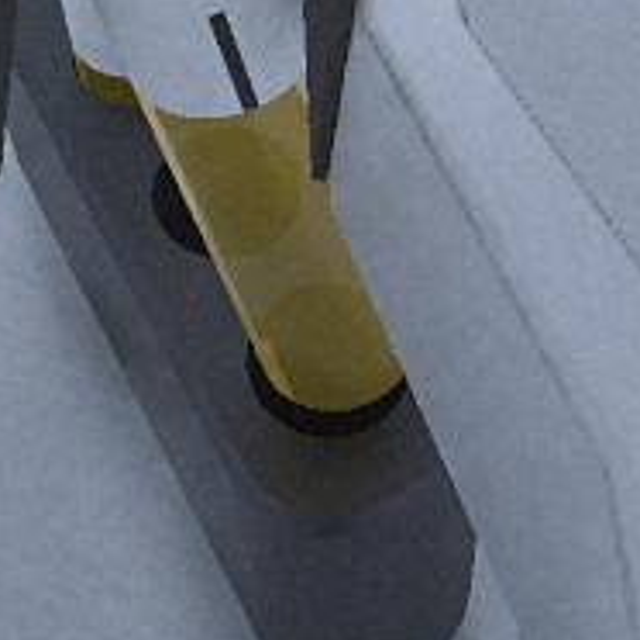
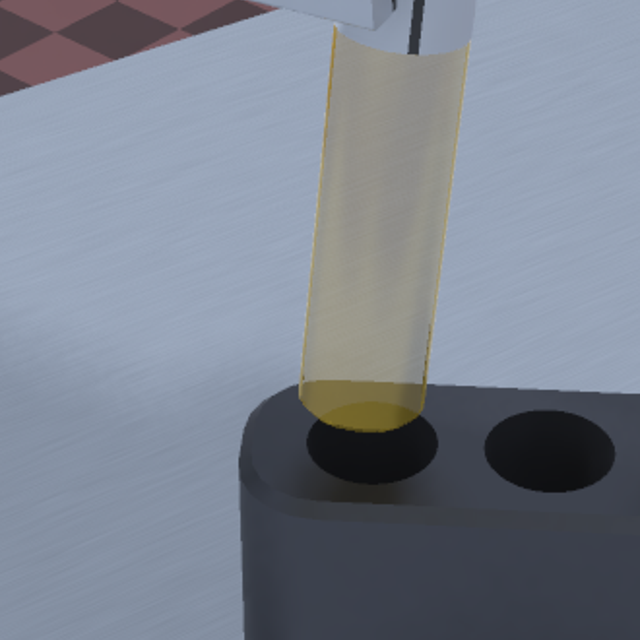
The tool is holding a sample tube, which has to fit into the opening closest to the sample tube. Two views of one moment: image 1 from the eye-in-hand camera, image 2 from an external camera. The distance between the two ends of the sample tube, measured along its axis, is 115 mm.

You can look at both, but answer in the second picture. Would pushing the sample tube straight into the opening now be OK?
No. Tilt the sample tube's back end 5 deg left and 7 deg toward the camera, pivoting on its leading end. Shift the sample tube 1.7 mm right. Then push it straight in.
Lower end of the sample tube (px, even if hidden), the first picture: (338,337)
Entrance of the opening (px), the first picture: (328,358)
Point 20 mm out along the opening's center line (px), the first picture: (323,273)
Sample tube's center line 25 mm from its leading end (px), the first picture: (294,222)
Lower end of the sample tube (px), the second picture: (360,402)
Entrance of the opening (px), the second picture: (372,442)
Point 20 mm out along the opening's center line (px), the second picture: (373,330)
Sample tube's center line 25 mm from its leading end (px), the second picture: (378,246)
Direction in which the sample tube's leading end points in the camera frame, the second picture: [-0.12, 0.85, 0.51]
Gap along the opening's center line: 7.7 mm
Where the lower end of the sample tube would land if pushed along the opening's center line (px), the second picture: (360,444)
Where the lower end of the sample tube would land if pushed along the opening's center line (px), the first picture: (339,368)
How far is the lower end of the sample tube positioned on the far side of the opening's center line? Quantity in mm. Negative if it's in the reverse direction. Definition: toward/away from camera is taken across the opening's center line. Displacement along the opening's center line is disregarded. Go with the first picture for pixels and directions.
-1.3
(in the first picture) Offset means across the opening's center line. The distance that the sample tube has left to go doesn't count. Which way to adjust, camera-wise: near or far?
Far.
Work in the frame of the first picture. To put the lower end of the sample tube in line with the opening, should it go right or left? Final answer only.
Left
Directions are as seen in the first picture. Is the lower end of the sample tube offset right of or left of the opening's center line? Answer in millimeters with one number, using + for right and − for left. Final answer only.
1.3
